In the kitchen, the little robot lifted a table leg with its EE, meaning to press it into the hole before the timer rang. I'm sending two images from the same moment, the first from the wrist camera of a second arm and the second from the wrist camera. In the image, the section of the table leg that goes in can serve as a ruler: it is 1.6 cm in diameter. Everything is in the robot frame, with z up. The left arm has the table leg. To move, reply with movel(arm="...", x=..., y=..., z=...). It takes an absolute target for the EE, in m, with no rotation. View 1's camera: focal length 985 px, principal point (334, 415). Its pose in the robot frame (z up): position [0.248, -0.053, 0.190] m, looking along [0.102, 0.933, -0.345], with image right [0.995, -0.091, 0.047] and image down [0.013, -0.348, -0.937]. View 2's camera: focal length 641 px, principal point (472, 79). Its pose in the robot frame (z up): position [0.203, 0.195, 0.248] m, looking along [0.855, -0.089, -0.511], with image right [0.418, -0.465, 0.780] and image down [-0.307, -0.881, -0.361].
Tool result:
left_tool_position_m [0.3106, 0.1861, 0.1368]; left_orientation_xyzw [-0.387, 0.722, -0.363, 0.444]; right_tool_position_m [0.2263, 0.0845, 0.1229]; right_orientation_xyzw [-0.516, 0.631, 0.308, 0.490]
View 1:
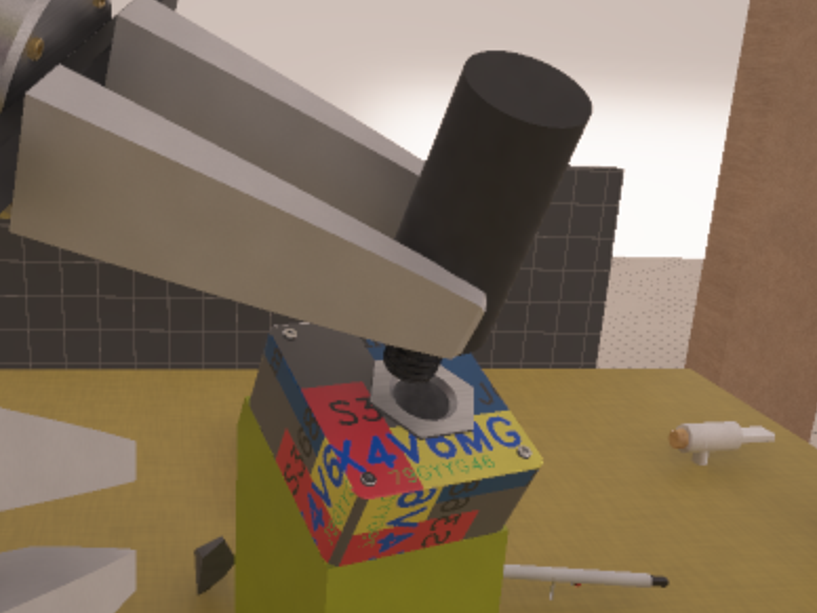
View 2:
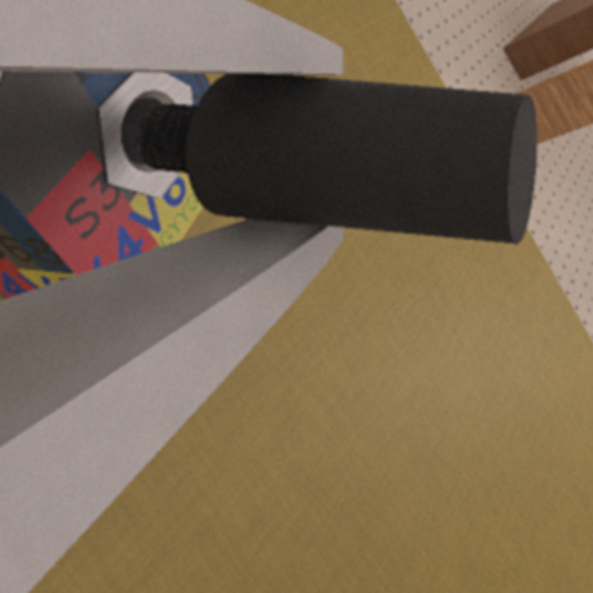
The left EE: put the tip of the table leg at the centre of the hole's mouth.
movel(arm="left", x=0.3159, y=0.1887, z=0.1272)
